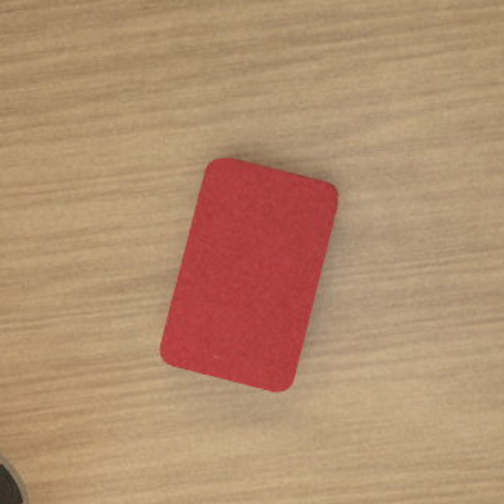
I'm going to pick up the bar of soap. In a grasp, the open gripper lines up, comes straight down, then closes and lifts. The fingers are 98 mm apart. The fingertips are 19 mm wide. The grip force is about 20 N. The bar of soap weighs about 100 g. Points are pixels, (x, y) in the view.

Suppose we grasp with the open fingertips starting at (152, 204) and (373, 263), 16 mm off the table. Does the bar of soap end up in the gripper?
Yes
